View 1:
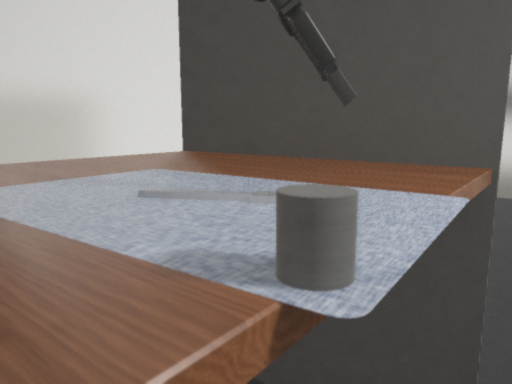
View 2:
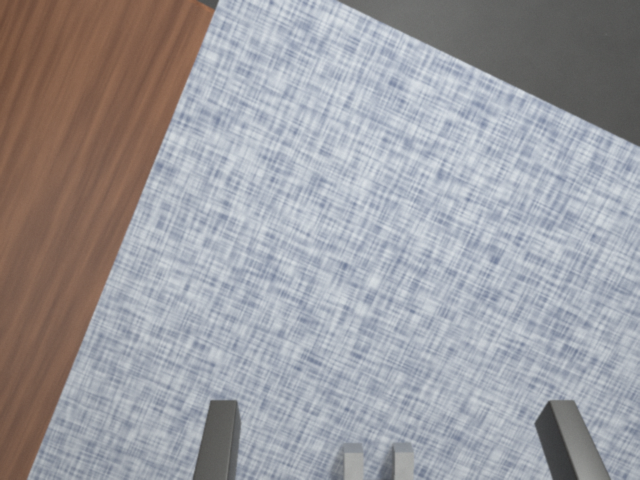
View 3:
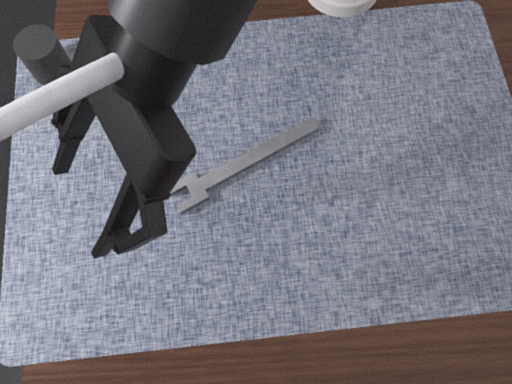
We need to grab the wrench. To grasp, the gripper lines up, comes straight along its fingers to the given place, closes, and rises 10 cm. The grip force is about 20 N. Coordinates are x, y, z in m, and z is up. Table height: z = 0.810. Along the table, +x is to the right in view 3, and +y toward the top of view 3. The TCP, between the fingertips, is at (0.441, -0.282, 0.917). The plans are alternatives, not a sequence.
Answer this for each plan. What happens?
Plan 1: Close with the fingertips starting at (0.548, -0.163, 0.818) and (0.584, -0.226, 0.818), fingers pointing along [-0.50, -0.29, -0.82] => It's held firmly, and lifts cleanly.
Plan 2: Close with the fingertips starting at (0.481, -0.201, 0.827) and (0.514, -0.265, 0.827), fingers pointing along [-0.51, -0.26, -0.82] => The fingers miss it, and close on air.
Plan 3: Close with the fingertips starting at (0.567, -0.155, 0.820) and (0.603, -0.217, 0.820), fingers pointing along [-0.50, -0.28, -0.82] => It's held firmly, and lifts cleanly.
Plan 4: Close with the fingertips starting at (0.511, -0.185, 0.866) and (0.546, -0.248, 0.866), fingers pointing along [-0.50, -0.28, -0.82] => The fingers miss it, and close on air.
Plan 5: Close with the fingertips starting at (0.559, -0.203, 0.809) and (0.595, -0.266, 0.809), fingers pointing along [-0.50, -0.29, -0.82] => A finger hits the wrench on the way in.
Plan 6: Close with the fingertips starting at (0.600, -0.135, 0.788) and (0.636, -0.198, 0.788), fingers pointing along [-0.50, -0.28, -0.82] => A finger hits the table on the way in.
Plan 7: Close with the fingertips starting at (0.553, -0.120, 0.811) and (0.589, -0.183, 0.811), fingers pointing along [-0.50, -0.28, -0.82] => A finger hits the wrench on the way in.
